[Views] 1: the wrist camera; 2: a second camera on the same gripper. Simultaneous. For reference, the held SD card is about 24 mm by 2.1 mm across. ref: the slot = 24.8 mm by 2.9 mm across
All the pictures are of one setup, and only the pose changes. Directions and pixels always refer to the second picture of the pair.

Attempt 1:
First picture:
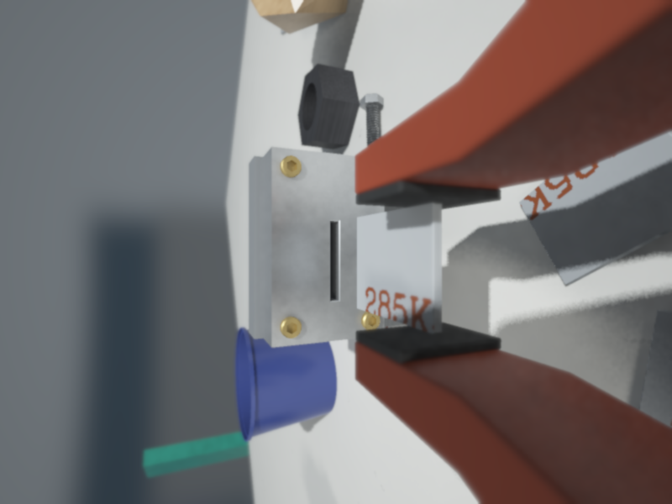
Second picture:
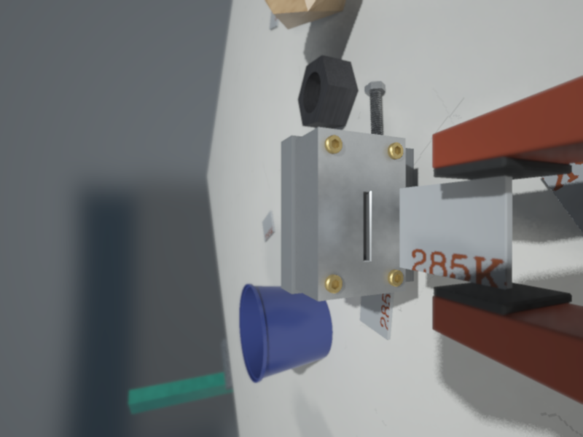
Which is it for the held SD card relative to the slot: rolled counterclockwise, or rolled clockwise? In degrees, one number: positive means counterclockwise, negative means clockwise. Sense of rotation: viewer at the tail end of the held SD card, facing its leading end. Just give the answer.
0
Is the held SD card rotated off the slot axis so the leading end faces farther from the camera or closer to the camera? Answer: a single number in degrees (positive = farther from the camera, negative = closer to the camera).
0
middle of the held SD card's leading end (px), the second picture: [402, 227]
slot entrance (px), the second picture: [367, 226]

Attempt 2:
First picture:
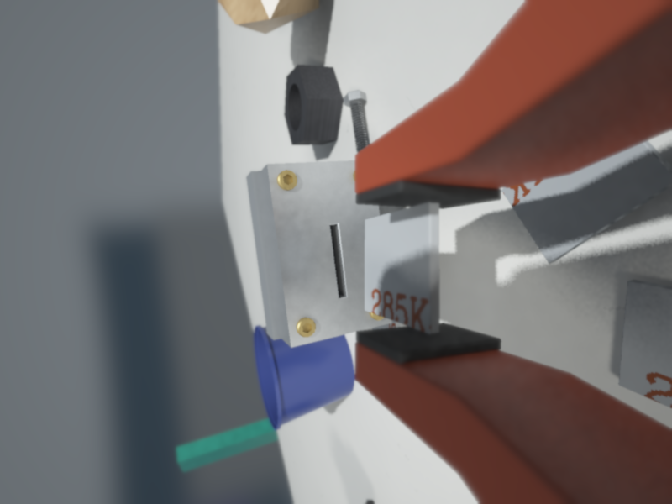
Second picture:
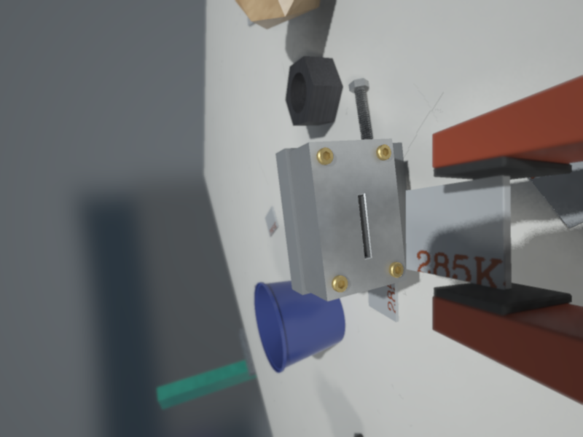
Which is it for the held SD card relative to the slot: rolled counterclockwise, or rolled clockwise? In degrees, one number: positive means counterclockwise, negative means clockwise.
-8
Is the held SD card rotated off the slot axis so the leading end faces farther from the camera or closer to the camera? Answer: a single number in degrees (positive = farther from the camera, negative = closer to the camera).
+5
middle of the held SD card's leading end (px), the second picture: [408, 229]
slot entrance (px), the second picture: [364, 226]

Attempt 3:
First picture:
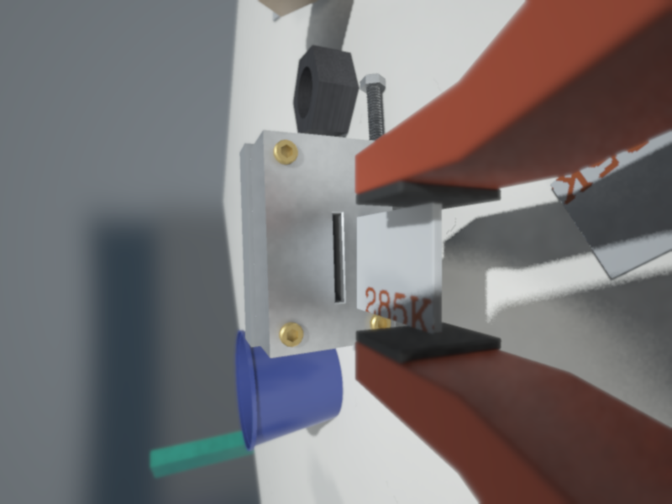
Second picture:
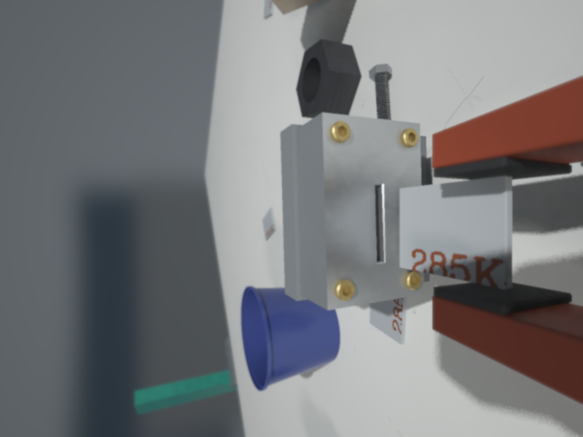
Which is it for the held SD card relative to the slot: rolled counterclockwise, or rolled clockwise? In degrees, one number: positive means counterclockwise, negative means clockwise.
-2
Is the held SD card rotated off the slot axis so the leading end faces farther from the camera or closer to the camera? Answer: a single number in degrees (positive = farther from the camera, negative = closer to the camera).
0
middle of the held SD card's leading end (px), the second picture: [402, 227]
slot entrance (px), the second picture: [380, 223]
